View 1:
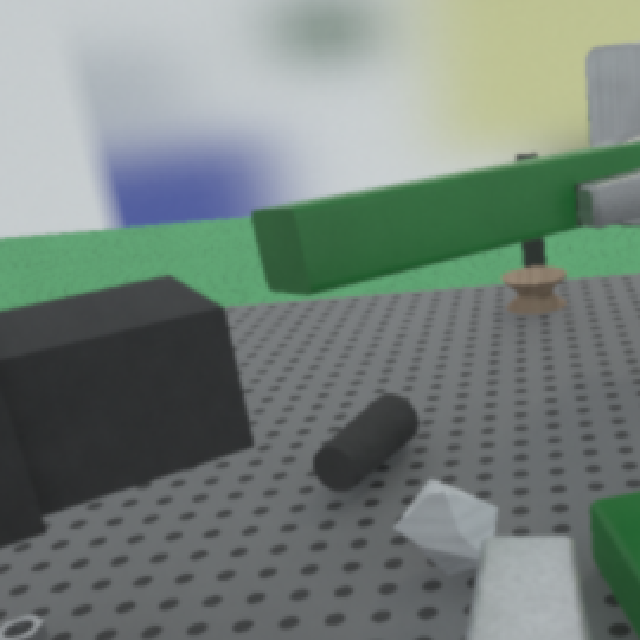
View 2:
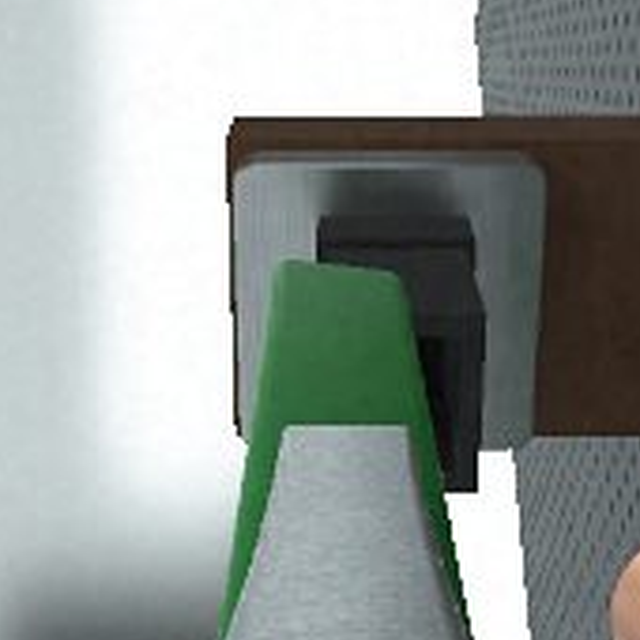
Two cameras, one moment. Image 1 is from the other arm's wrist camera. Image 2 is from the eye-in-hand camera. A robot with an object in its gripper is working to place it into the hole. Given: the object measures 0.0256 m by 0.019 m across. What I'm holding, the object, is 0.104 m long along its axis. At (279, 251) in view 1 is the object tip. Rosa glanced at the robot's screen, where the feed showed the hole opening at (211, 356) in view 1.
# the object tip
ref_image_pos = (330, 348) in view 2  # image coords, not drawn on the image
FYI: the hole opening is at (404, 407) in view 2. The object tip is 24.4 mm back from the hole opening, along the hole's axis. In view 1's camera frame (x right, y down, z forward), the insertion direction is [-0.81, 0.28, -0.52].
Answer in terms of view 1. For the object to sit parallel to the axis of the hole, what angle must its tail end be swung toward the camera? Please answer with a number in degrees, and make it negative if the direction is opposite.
2
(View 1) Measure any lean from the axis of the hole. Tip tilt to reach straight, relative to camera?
2° away from the camera.
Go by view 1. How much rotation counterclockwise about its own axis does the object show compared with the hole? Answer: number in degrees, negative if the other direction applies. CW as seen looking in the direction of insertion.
-7
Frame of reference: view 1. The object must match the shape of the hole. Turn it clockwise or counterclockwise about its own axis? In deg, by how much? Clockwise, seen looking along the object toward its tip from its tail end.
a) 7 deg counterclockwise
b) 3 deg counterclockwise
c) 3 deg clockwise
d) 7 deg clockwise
a
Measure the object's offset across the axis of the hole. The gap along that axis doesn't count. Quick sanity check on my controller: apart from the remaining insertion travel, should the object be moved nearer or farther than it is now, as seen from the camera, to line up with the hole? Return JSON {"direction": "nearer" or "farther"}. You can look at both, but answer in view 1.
{"direction": "nearer"}
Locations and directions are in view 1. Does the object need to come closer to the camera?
Yes.
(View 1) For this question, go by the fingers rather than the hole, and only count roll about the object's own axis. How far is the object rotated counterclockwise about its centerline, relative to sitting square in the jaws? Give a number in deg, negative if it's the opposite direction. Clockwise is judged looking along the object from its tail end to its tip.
-7
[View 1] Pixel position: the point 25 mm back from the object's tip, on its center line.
(378, 230)
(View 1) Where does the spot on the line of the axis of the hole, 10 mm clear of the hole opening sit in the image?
(261, 342)
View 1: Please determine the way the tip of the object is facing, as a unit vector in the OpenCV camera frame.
[-0.79, 0.28, -0.55]
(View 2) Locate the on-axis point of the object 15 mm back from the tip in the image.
(330, 387)
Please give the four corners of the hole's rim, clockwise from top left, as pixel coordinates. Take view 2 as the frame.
(348, 337), (462, 337), (457, 474), (347, 474)
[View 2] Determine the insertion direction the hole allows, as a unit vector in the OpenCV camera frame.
[0.00, -0.35, 0.94]
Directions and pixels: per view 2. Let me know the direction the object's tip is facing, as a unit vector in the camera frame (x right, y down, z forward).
[-0.01, -0.31, 0.95]
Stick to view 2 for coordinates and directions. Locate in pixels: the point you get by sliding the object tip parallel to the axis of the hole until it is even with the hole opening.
(331, 292)
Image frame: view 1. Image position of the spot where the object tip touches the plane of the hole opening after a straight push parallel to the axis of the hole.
(167, 275)
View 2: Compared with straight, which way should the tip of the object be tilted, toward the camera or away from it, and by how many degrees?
Toward the camera, 2°
